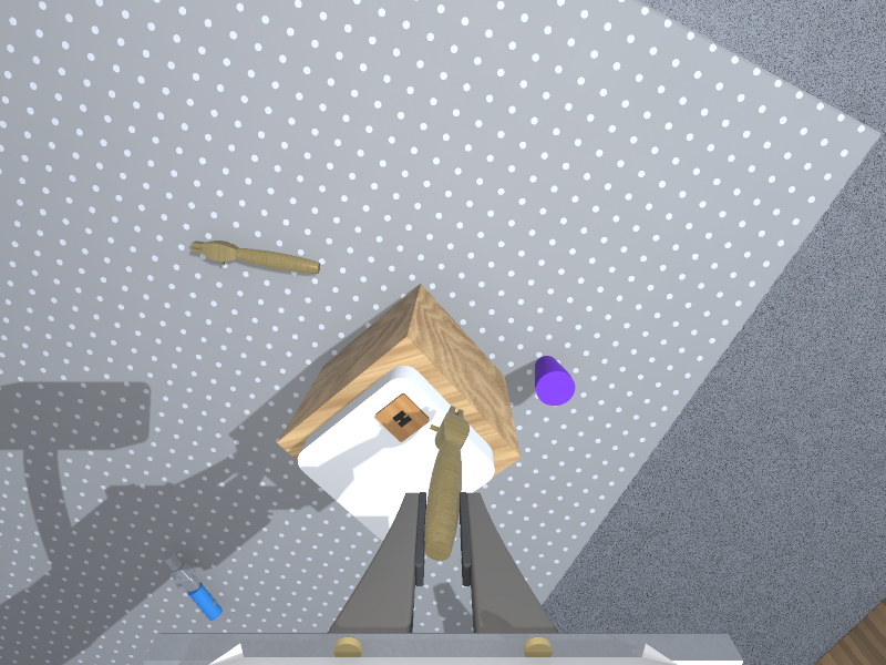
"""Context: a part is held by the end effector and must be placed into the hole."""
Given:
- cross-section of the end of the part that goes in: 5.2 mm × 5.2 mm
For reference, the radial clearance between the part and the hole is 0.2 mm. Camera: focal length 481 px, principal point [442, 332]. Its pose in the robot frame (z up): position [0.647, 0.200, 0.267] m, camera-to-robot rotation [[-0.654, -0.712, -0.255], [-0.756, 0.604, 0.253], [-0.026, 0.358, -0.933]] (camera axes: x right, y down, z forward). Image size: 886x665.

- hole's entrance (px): [402, 418]
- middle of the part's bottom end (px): [454, 413]
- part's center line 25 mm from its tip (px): [450, 449]
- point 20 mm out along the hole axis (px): [396, 447]
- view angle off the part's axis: 28 degrees
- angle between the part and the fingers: 7 degrees
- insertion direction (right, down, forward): [0.03, -0.36, 0.93]
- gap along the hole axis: 12.1 mm
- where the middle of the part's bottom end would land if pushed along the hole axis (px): [454, 397]
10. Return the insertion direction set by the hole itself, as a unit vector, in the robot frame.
[0.00, 0.00, -1.00]
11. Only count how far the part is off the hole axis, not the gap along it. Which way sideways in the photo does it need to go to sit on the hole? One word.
left
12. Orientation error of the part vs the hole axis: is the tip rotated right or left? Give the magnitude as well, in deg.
3 degrees right
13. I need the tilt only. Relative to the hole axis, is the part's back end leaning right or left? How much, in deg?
3 degrees left
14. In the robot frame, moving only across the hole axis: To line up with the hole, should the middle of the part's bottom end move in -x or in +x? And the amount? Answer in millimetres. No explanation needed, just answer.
6.4 mm +x
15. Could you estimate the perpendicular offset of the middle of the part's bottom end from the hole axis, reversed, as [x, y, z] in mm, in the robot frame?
[6.4, 22.8, 0.0]
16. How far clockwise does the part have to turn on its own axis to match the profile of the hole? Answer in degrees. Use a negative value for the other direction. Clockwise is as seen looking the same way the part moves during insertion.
26
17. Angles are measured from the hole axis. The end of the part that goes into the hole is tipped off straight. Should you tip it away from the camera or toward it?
toward
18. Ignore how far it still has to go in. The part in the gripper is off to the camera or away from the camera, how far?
To the camera, 12.3 mm.
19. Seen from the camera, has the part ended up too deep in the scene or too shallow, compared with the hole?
Too shallow
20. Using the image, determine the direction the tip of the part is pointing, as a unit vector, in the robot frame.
[-0.07, -0.01, -1.00]
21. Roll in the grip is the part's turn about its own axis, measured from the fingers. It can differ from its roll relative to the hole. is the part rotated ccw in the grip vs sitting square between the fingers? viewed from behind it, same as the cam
no
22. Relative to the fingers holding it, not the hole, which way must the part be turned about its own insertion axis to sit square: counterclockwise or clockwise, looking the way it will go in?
Counterclockwise
